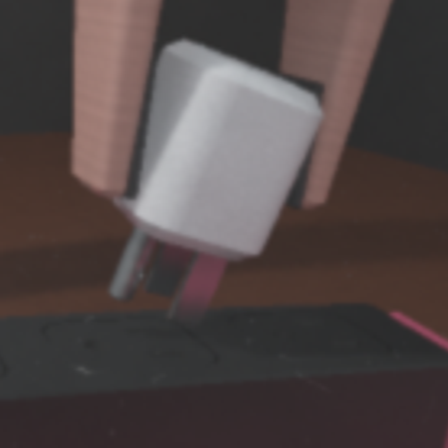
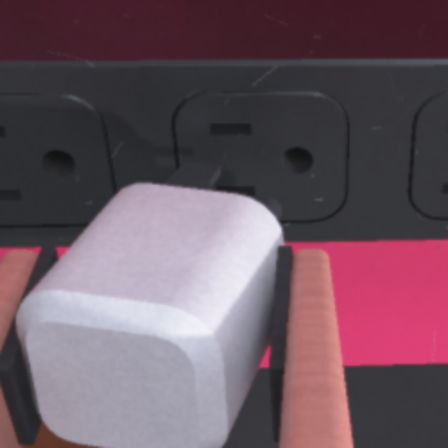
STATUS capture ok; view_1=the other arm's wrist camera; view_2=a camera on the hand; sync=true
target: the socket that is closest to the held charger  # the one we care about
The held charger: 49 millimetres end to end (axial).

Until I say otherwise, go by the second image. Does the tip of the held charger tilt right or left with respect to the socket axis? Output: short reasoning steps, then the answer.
Tip at [234, 203]
30 mm back along its center line: [169, 306]
If it were straight, that would be at [225, 329]
The difference has a component of 57.1 px left
At about 7.15 px/mm, that's 57.1 / 7.15 = 8.0 mm
Its rear end leans asin(8.0 / 30) = 15° that way, so its tip points right
So: right
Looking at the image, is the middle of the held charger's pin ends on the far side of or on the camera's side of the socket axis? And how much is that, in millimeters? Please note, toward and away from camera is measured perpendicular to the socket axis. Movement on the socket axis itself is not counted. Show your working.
The second image: tip at [234, 203], socket at [262, 161]
The first image: tip at [146, 302], socket at [128, 343]
Let g be the gap along the axis, d the offset away from the second image's camera, and s the offset to the right in the second image
s ≈ -4.2 mm
In the second image it looks 7.3 mm out along the axis: 0.56 g + 0.83 d + 0.02 s = 7.3
In the first image it looks 8.0 mm out along the axis: 0.94 g + 0.33 d - 0.11 s = 8.0
Solving: g = 6.4 mm, d = 4.6 mm
So: far side, 4.6 mm
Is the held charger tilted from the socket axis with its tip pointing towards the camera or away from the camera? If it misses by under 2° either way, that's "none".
away
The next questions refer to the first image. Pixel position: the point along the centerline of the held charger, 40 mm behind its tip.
[230, 110]
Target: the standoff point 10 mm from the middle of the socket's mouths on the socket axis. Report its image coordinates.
[133, 292]
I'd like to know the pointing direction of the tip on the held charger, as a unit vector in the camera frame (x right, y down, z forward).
[-0.38, 0.83, 0.41]
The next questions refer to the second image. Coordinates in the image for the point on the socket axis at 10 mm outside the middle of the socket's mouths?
[261, 195]
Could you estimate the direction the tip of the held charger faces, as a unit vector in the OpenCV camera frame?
[0.19, -0.51, 0.84]
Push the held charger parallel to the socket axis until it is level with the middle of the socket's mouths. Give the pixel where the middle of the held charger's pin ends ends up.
[236, 181]
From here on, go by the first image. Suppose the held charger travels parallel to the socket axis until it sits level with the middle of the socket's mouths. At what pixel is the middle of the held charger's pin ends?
[143, 334]
